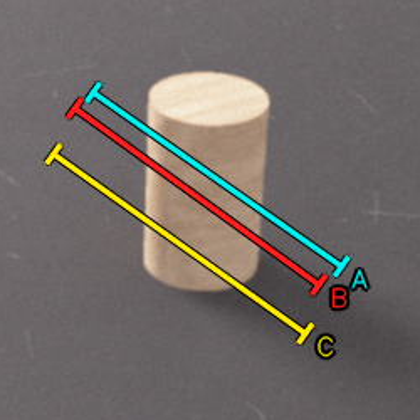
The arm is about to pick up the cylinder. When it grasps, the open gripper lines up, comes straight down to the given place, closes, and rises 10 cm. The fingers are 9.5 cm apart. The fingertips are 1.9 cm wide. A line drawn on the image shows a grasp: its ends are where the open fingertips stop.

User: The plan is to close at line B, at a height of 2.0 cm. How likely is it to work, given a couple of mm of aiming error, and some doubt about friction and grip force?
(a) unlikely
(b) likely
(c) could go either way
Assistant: b
